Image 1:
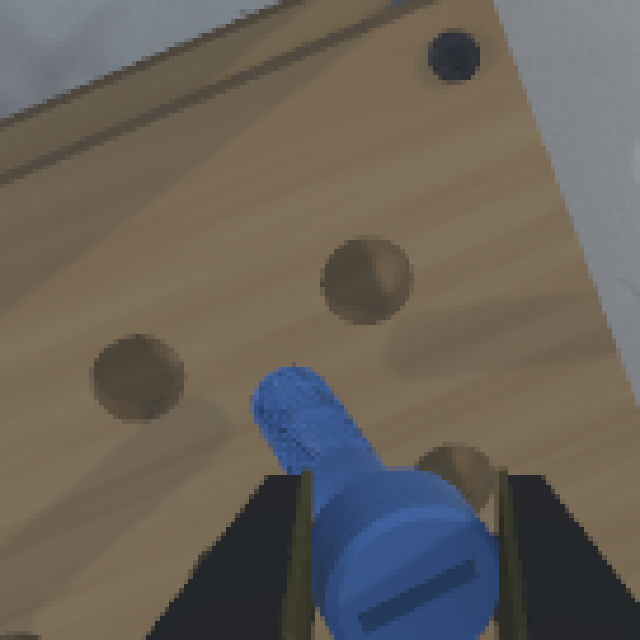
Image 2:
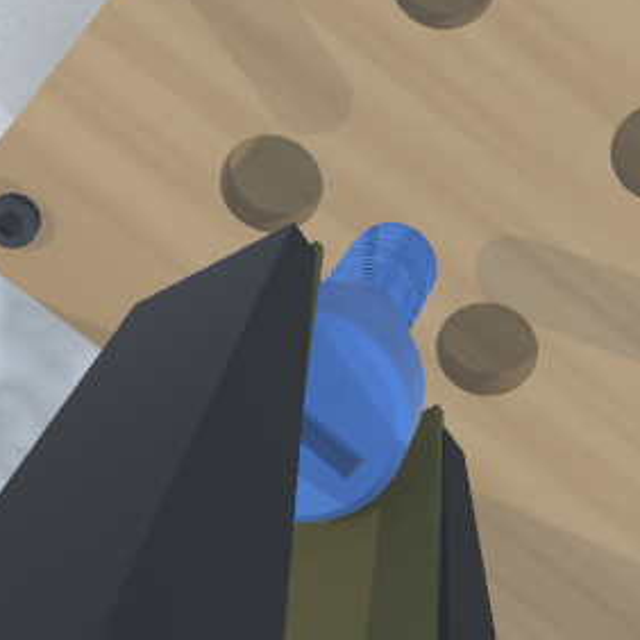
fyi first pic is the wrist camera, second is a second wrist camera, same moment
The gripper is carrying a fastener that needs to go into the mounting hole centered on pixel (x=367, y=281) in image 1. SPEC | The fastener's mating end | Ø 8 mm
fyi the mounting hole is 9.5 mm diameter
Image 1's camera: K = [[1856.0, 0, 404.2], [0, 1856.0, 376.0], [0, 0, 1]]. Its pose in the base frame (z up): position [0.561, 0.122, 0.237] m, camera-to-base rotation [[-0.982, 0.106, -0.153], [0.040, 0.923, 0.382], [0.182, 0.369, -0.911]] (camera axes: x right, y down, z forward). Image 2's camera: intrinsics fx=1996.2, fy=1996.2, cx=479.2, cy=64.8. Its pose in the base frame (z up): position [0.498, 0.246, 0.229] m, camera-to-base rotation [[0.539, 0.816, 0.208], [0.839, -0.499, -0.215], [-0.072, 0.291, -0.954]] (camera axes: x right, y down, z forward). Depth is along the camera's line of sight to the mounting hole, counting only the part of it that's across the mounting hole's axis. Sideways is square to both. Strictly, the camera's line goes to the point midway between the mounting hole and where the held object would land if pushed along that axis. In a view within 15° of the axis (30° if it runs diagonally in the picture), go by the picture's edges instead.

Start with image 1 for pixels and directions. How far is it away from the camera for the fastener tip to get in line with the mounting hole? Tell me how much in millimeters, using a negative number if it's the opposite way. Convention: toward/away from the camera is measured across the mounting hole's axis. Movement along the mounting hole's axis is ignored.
-5
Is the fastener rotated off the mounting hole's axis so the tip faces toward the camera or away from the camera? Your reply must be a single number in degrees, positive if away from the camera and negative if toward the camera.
-4
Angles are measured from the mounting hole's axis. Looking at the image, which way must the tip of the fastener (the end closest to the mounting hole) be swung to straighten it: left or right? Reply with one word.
right
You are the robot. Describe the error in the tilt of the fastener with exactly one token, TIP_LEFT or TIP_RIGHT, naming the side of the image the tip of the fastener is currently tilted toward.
TIP_LEFT
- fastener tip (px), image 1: (289, 401)
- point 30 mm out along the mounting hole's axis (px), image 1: (423, 392)
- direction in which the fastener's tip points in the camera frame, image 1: [-0.31, -0.38, 0.87]
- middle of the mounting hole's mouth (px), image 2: (271, 184)
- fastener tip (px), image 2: (393, 264)
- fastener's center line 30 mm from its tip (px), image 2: (325, 374)
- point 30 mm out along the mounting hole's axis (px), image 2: (204, 320)
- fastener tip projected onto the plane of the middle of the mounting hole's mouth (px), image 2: (404, 225)
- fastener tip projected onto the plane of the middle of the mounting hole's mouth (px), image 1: (278, 366)
